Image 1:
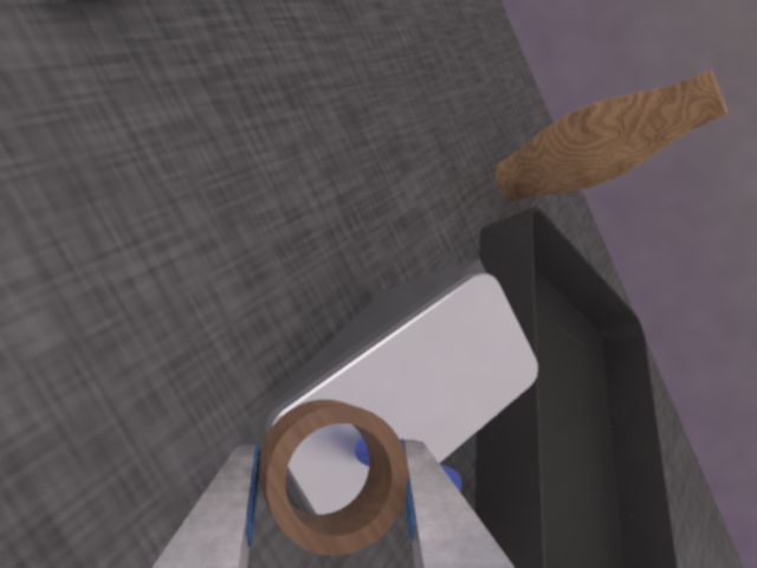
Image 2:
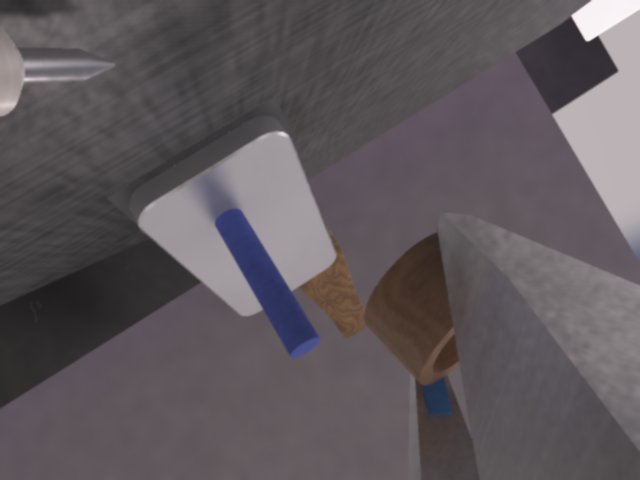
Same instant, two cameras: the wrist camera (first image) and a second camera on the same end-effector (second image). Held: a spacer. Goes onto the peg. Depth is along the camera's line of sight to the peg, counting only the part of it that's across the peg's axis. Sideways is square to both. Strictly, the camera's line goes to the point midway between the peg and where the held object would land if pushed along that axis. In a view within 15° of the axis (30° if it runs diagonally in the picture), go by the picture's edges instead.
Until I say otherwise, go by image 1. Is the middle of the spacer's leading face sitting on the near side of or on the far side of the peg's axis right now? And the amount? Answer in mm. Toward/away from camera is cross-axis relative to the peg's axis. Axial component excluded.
Near side, 37 mm

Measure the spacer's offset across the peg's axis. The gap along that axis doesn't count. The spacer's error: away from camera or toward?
Toward the camera.

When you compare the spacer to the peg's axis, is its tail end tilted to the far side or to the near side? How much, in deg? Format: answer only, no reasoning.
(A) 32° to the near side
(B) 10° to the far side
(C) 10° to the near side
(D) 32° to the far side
C

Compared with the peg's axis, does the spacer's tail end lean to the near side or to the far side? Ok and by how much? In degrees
Near side, 10°
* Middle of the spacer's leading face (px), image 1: (322, 464)
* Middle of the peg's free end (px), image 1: (446, 486)
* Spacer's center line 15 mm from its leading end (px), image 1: (338, 477)
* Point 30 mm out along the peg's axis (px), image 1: (524, 523)
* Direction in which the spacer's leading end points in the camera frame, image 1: [-0.28, 0.11, 0.95]
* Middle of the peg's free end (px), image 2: (305, 348)
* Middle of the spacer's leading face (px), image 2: (413, 280)
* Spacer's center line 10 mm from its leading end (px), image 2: (447, 312)
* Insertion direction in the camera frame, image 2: [-0.51, -0.74, 0.43]
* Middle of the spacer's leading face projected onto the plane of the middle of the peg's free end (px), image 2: (391, 252)
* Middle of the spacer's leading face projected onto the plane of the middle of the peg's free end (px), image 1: (309, 456)

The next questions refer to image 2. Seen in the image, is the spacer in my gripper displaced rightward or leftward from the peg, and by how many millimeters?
Rightward, 29 mm

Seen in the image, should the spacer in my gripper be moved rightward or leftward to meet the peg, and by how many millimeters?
Leftward, 29 mm
